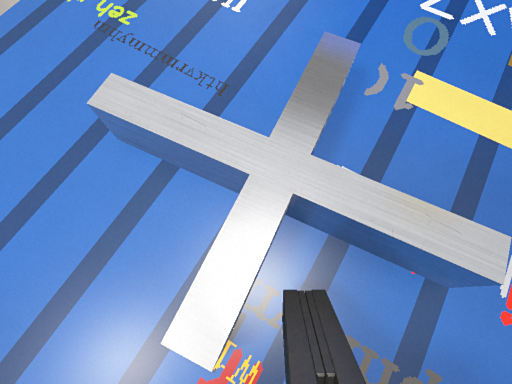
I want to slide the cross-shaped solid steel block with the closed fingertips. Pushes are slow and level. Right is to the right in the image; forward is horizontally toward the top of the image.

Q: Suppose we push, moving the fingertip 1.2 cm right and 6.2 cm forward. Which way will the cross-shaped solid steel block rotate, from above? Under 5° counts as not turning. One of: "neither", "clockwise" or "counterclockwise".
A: counterclockwise
